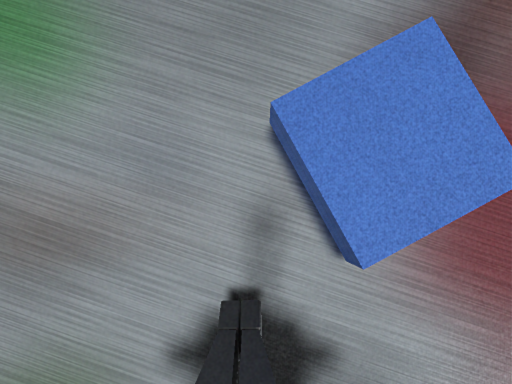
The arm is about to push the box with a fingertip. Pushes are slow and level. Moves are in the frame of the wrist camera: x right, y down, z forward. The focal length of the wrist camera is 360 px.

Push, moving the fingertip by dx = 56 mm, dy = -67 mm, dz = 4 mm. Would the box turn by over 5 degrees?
No

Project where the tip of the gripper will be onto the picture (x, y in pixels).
(375, 153)

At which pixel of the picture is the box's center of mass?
(385, 147)

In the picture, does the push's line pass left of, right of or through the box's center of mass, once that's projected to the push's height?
Through it

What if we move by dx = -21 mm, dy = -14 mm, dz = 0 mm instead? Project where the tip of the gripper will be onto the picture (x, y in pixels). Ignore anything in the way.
(191, 281)

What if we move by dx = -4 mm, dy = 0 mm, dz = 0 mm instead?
(231, 316)

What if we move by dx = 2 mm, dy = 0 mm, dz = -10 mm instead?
(245, 325)
